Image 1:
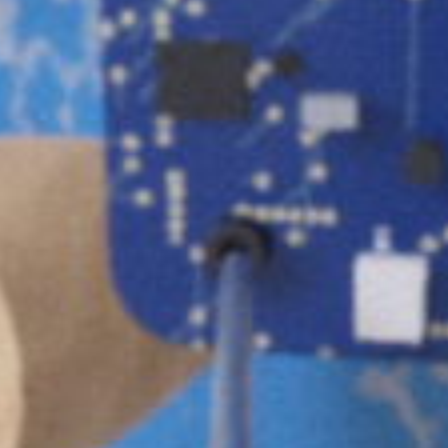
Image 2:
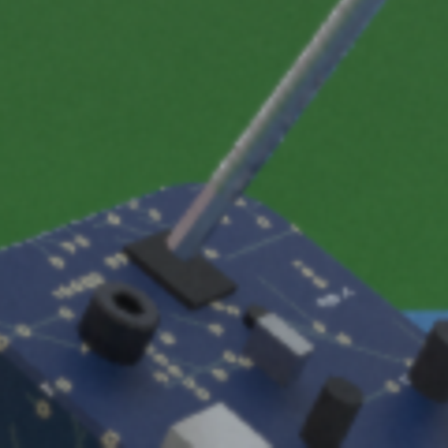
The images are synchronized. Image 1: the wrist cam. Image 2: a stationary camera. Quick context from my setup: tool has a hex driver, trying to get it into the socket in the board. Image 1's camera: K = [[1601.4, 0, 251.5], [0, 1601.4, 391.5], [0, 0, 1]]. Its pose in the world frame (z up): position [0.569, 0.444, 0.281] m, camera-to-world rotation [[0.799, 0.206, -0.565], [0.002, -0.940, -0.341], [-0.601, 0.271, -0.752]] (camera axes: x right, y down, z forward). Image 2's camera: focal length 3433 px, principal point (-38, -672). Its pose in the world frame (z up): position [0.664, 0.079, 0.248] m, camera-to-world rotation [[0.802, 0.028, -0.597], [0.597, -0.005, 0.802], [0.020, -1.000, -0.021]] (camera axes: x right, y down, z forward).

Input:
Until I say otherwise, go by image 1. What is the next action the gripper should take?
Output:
Swing the hex driver's back end 10° left and 3° toward the top of the picture, pivoting on its tip. Move the hex driver 2 mm left and 1 mm toward the bottom of the picture. Then push it straight in.
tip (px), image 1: (237, 265)
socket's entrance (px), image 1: (232, 255)
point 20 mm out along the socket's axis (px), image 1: (197, 302)
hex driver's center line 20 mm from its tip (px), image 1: (235, 326)
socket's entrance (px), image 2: (128, 302)
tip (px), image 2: (180, 249)
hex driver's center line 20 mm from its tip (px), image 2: (271, 124)
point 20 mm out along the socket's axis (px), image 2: (200, 155)
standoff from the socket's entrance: 9 mm
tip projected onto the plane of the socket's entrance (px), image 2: (149, 312)
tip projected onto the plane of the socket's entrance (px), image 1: (250, 247)
